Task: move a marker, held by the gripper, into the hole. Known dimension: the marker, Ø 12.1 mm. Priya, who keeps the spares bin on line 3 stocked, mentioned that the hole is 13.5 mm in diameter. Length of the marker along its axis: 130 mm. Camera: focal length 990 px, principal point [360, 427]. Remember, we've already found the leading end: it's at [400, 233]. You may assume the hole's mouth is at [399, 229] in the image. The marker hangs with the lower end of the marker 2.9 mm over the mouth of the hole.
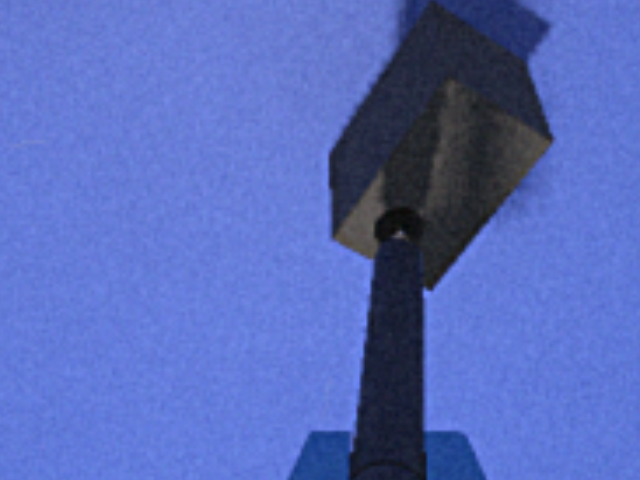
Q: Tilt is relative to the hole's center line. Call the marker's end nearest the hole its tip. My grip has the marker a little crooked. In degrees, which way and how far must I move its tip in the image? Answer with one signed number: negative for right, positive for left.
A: 3°
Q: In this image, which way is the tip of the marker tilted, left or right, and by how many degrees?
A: Right, 3 degrees
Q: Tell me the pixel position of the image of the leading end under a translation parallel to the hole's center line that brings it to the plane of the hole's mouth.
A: [399, 227]
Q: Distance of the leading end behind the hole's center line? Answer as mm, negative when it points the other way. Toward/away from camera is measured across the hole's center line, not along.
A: -1
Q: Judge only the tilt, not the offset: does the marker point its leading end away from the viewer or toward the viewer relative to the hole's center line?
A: away
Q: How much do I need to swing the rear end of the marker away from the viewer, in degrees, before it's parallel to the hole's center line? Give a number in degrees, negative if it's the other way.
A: 13
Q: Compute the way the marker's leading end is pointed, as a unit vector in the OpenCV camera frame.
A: [0.05, -0.51, 0.86]
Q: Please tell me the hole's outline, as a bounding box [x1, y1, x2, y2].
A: [373, 207, 425, 251]
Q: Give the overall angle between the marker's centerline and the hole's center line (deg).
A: 13 degrees
